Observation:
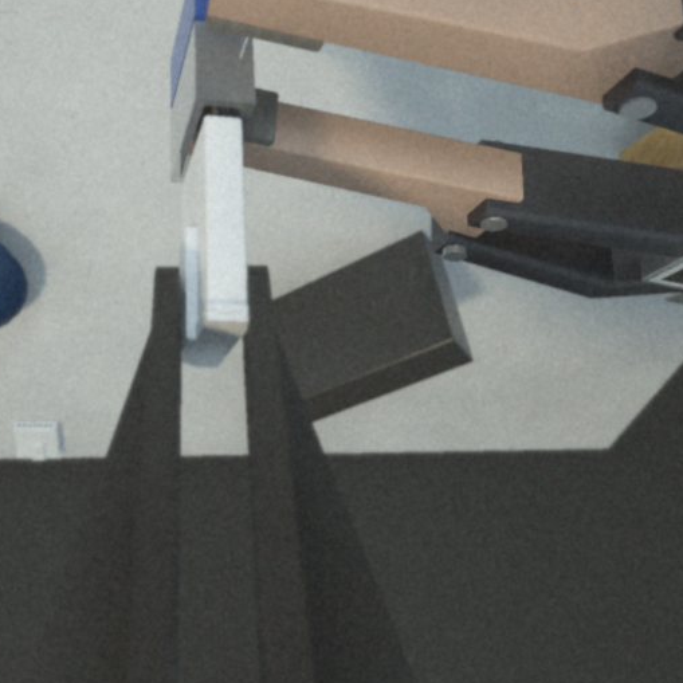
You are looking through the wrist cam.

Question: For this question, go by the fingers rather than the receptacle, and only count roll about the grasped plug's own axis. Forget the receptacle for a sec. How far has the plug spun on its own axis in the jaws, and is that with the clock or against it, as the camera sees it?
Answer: 11 degrees with the clock
